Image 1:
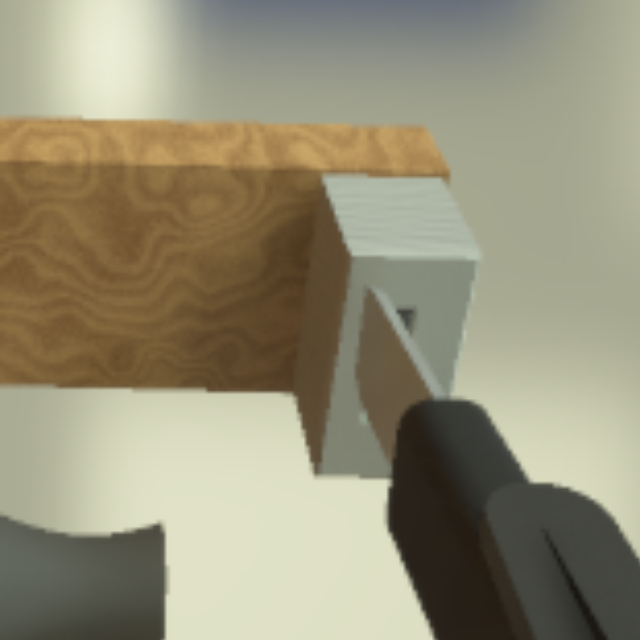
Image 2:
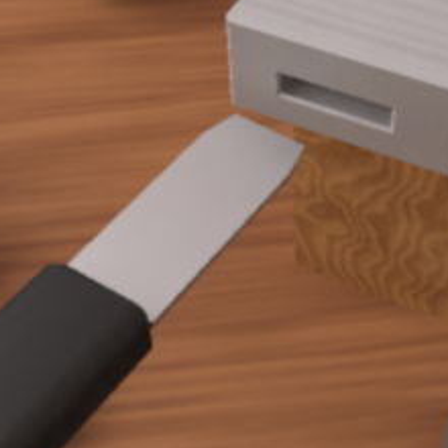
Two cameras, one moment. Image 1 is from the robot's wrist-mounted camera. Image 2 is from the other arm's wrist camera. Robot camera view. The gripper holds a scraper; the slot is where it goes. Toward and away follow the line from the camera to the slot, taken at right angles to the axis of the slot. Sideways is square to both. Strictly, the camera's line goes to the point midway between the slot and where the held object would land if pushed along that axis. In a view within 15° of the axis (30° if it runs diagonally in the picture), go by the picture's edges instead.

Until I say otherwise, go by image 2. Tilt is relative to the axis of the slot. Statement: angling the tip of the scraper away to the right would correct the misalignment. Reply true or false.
false

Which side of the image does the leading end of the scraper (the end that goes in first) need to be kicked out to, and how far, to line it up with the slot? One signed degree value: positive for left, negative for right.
7.2°

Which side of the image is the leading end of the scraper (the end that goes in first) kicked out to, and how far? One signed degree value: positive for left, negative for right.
-7.2°

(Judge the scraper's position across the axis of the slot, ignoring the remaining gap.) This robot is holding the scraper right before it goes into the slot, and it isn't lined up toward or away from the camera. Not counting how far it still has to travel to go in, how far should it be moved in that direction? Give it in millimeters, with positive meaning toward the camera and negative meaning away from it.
+11 mm

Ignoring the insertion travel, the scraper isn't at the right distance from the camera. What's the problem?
It's too far from the camera.

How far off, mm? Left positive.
7 mm

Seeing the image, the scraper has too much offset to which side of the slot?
The left

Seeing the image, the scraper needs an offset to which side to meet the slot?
The right
